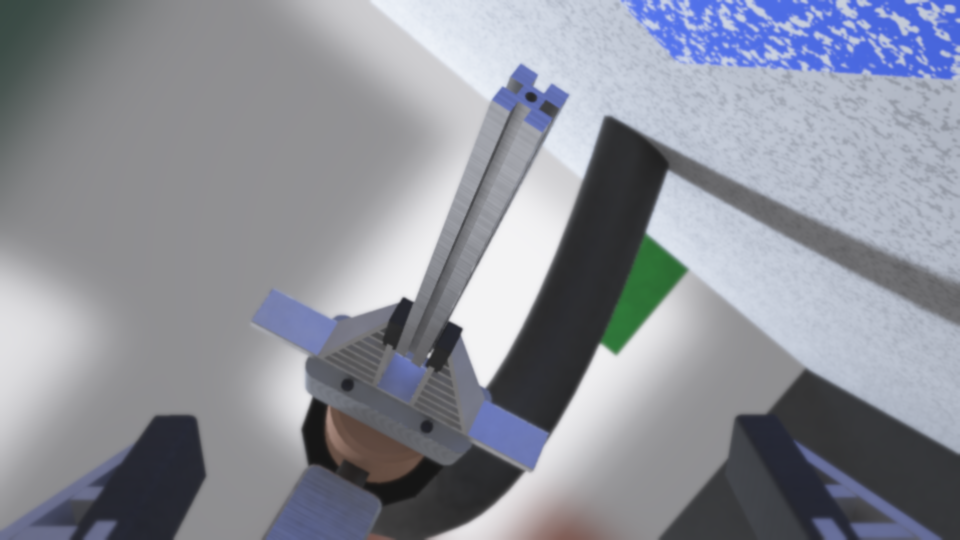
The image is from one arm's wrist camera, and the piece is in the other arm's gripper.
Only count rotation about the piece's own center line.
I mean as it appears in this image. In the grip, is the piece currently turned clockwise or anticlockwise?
clockwise

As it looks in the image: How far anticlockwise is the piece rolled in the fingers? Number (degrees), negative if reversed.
-6
